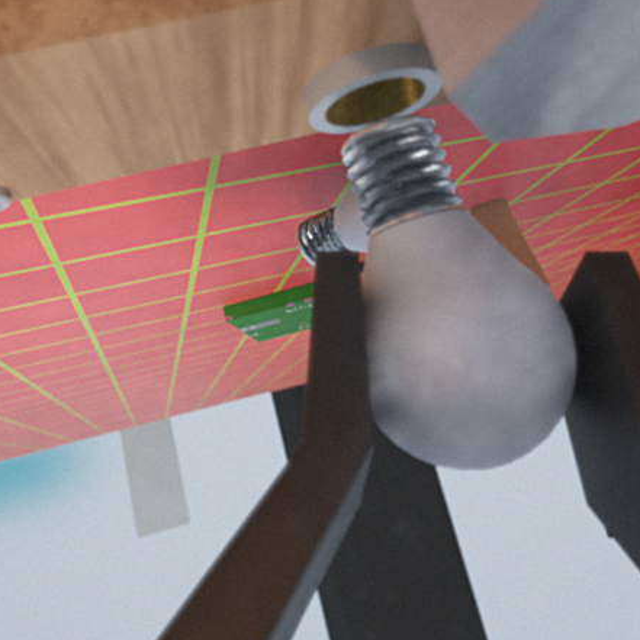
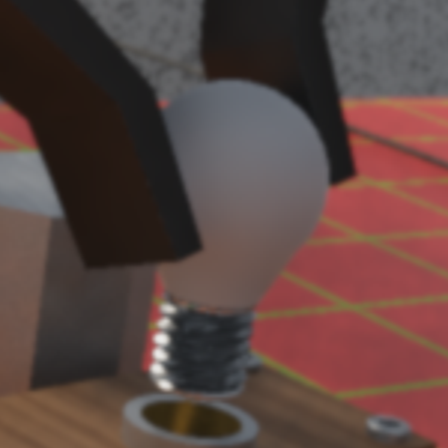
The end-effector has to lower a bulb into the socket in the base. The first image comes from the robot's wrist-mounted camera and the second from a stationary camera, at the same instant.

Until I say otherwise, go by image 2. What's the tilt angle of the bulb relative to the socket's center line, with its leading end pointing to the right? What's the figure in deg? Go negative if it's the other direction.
0
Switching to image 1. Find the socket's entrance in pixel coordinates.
[375, 103]
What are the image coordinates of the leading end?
[386, 135]
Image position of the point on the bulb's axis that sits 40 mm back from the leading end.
[485, 428]
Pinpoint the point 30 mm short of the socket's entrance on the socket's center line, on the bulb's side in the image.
[442, 308]
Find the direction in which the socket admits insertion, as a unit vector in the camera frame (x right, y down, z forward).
[-0.25, -0.91, 0.34]
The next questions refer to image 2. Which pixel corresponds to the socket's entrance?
[191, 418]
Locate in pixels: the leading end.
[196, 385]
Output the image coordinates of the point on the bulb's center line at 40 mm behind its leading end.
[240, 114]
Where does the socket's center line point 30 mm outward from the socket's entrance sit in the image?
[222, 220]
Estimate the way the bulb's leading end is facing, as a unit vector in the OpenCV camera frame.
[-0.15, 0.95, 0.27]
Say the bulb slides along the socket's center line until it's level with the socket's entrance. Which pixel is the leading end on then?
[191, 418]
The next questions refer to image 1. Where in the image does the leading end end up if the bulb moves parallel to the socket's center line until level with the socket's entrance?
[375, 102]
